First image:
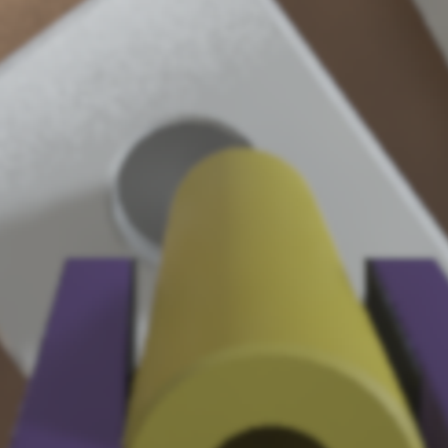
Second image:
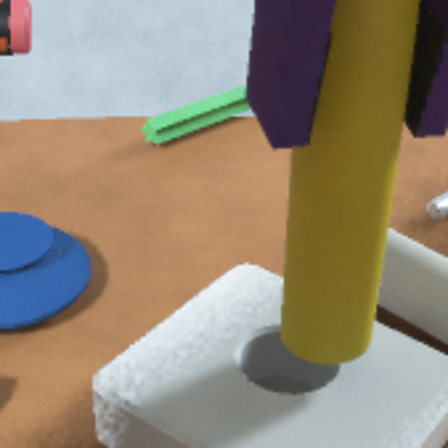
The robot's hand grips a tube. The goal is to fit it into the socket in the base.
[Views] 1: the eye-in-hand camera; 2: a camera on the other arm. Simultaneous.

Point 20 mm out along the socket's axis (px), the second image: (295, 296)
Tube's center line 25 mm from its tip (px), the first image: (247, 257)

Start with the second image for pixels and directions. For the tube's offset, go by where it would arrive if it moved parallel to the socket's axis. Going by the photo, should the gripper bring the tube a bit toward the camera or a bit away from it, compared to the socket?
A bit toward the camera, 1.6 mm.

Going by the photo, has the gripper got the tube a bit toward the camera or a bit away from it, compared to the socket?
A bit away from the camera, 1.6 mm.
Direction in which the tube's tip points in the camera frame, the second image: [-0.04, 0.71, 0.70]

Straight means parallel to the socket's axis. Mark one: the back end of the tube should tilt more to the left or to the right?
right

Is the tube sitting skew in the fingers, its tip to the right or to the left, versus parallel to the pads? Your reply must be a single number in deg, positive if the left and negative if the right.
-3
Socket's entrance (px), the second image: (287, 357)
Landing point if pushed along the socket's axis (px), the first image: (240, 212)

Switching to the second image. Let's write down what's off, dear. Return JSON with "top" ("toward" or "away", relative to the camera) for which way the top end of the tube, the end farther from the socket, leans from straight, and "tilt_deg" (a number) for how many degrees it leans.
{"top": "toward", "tilt_deg": 3}

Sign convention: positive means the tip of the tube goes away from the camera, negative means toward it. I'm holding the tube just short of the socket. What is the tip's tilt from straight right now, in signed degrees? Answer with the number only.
3
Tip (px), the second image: (326, 332)
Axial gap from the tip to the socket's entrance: 8.8 mm
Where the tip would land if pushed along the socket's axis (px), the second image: (322, 358)
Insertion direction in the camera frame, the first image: [0.00, -0.07, 1.00]
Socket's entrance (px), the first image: (188, 197)
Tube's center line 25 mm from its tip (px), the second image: (334, 253)
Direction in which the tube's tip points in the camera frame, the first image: [0.06, -0.10, 0.99]
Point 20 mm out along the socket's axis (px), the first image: (192, 217)

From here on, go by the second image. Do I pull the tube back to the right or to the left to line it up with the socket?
left

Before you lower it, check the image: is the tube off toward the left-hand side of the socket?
No
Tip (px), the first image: (244, 221)

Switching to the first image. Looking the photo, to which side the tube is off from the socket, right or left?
Right

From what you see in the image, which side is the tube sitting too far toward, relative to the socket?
The right

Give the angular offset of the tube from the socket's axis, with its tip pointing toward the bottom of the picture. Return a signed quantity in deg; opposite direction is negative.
-2
